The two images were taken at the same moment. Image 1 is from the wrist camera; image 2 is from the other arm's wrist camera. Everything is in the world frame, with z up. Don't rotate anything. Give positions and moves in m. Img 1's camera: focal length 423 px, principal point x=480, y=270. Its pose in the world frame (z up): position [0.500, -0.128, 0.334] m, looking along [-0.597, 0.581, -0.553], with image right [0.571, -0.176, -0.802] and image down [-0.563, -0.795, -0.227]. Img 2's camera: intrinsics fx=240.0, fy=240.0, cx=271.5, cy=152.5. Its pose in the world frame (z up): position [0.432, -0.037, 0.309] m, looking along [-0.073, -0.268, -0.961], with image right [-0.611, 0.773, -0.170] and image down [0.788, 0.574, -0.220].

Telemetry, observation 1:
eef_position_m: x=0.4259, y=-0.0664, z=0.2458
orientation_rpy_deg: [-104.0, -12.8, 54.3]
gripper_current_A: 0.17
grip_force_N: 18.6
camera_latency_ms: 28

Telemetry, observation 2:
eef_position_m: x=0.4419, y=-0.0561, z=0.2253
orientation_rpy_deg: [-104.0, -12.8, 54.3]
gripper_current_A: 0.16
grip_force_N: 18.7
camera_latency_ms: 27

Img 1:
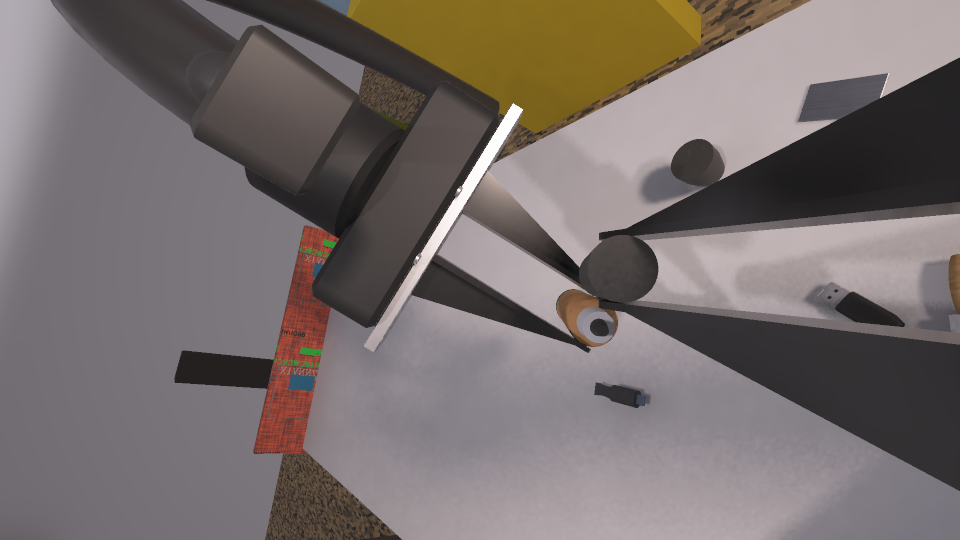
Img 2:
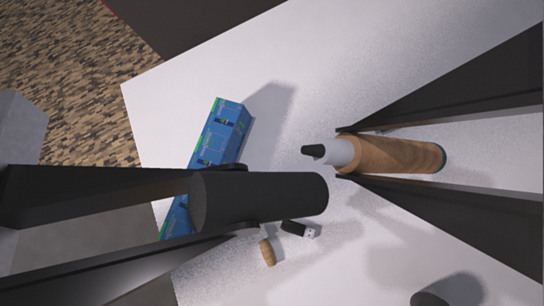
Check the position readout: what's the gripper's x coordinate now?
0.4419
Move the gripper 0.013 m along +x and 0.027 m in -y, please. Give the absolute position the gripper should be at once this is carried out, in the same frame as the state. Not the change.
x=0.4549, y=-0.0831, z=0.2253
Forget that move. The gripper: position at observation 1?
x=0.4259, y=-0.0664, z=0.2458
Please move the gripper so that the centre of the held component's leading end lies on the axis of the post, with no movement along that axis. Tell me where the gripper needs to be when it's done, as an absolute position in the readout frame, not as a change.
x=0.4295, y=-0.0743, z=0.2197
